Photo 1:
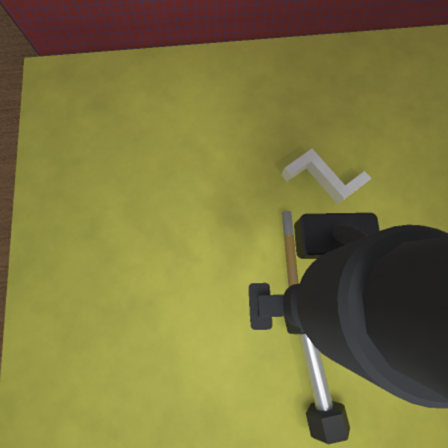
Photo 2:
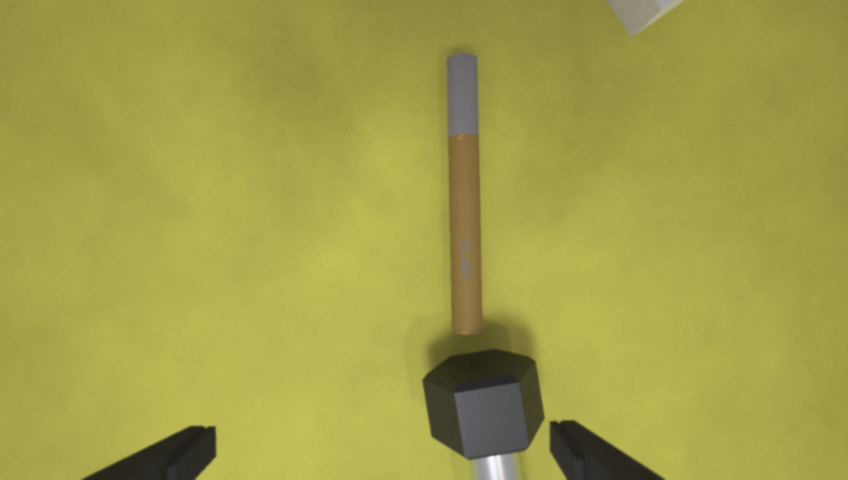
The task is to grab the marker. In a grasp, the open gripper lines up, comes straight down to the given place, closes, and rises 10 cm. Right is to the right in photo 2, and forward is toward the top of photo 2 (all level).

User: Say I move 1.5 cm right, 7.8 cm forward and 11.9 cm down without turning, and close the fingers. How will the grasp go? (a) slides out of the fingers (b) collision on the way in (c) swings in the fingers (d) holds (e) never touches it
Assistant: d

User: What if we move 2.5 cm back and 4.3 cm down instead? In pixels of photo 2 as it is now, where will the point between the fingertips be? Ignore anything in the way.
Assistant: (394, 451)

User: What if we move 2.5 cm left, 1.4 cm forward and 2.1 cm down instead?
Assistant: (304, 358)

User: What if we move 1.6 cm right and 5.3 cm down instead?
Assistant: (437, 371)
